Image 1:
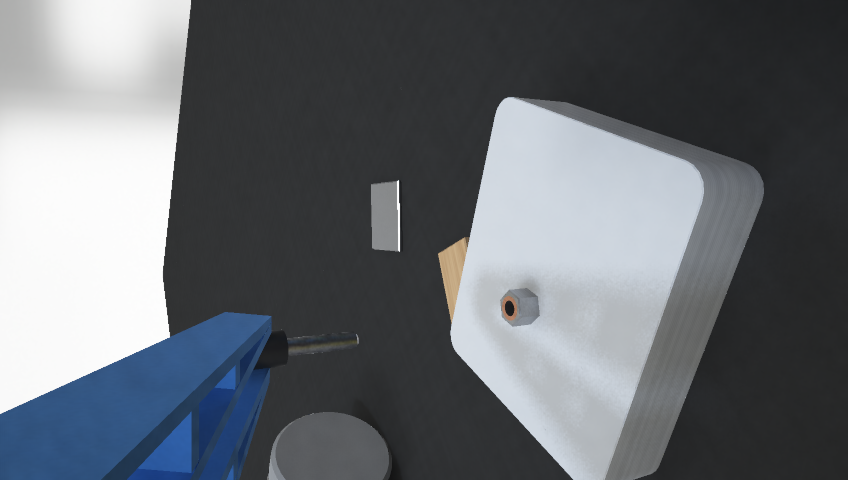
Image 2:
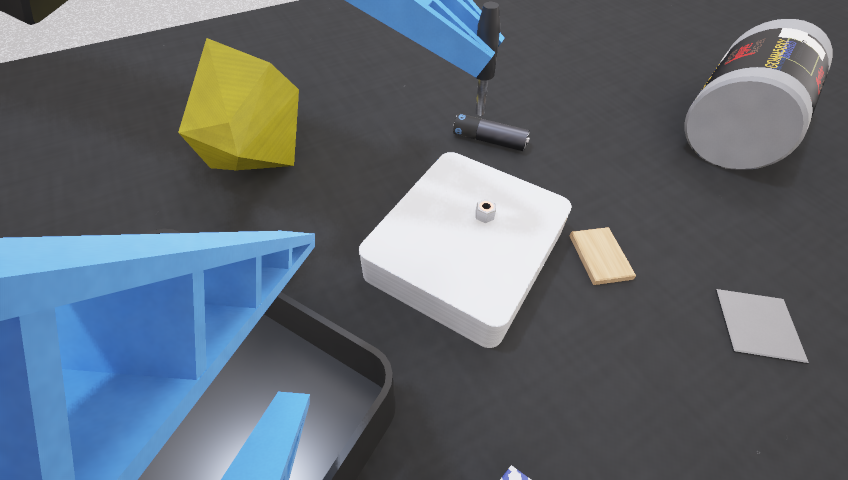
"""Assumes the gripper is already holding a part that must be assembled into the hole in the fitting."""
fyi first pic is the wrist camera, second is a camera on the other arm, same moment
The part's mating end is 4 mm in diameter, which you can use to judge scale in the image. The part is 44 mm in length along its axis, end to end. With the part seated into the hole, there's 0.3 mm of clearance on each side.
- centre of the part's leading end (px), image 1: x=356, y=339
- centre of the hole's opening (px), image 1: x=509, y=308
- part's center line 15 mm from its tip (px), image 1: x=295, y=346
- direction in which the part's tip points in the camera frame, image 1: [0.86, -0.02, 0.51]
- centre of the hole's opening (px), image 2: x=486, y=206
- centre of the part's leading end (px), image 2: x=479, y=113
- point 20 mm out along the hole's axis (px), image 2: x=492, y=177
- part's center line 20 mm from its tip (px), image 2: x=484, y=69
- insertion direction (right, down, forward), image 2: [-0.02, 0.62, 0.79]
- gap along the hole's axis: 53.3 mm
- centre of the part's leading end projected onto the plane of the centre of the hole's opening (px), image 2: x=467, y=201
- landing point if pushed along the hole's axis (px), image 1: x=531, y=317
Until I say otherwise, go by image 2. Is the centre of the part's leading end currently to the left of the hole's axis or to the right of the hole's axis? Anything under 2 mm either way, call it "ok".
left
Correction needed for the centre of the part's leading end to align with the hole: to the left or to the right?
right
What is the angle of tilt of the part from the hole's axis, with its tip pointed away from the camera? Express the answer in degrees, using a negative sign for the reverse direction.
1
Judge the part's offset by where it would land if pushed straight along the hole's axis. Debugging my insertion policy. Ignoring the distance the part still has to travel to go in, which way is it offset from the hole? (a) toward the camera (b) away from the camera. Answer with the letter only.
b
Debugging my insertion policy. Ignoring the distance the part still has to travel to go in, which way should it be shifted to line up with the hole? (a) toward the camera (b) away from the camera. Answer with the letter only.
a
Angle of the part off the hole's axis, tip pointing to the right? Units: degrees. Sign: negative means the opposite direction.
2
